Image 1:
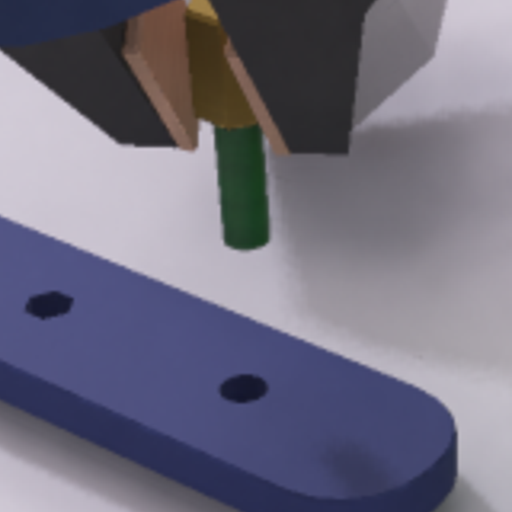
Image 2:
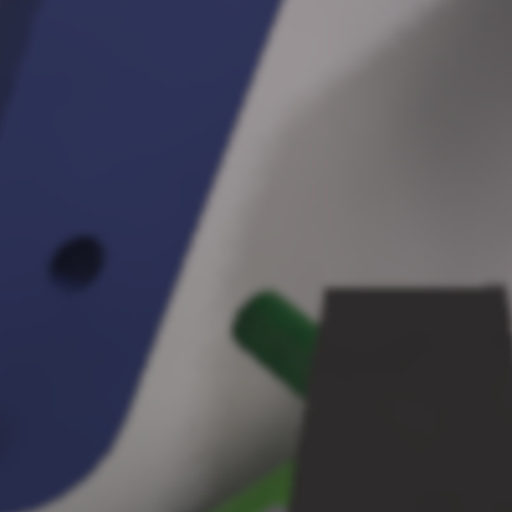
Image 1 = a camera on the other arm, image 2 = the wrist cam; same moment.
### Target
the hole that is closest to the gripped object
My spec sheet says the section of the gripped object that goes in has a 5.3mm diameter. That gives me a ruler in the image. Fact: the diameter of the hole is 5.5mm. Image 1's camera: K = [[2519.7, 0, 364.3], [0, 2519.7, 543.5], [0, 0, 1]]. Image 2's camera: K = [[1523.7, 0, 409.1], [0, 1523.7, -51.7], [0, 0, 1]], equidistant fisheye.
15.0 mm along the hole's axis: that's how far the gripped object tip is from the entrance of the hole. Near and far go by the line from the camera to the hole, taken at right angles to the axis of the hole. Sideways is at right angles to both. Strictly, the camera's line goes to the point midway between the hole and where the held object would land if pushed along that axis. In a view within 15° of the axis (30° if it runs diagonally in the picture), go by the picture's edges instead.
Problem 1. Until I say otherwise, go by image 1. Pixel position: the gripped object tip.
(247, 238)

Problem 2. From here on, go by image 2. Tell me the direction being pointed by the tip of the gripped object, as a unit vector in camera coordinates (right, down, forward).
[-0.66, -0.33, 0.68]

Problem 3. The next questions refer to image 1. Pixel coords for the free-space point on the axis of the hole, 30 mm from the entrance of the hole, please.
(223, 152)

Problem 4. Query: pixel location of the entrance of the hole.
(243, 388)

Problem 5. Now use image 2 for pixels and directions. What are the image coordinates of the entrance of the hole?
(76, 264)

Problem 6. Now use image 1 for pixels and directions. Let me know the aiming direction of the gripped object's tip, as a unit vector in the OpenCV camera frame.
[0.04, 0.78, 0.62]

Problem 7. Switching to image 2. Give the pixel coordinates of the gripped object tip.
(258, 319)

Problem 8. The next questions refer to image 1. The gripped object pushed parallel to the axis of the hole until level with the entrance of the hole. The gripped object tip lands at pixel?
(256, 351)

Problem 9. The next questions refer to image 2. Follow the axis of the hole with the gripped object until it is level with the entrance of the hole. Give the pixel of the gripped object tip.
(152, 230)

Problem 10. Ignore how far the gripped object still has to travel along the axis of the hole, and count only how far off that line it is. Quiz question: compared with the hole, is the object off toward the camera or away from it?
Away from it

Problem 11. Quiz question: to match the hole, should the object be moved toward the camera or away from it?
Toward it

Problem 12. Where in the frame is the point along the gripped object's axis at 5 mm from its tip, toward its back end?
(297, 351)
